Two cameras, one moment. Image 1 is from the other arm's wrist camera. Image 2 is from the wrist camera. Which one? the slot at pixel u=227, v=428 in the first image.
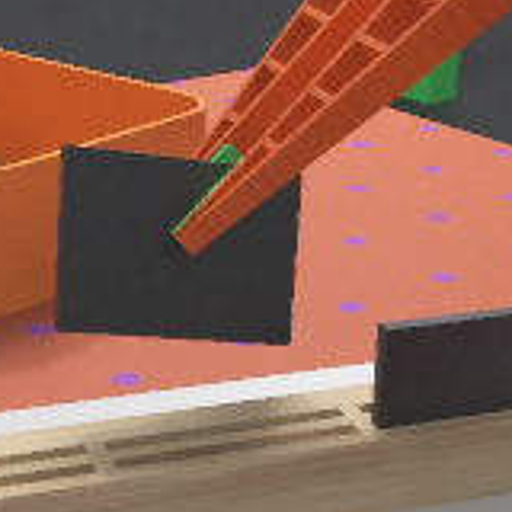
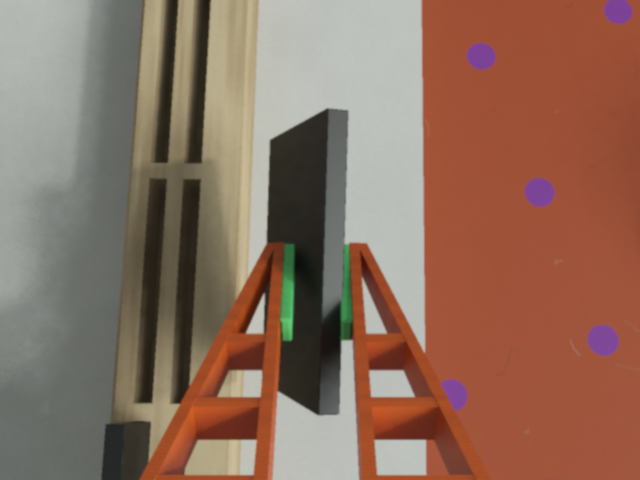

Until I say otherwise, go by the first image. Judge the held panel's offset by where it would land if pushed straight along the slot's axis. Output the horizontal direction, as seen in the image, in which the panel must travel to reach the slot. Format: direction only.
right
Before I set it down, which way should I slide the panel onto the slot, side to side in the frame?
Right
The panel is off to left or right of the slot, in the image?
Left
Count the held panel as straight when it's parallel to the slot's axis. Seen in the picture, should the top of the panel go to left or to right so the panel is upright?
left
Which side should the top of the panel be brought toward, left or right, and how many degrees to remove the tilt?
Left, 3.8°
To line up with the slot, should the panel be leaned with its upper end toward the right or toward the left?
Its upper end should be leaned toward the left.
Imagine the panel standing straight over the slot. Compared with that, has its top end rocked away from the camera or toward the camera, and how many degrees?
Away from the camera, 21.7 degrees.
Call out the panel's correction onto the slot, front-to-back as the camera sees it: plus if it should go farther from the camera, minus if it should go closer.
-18.7 mm
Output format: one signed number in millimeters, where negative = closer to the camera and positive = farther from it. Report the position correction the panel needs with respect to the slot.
-18.7
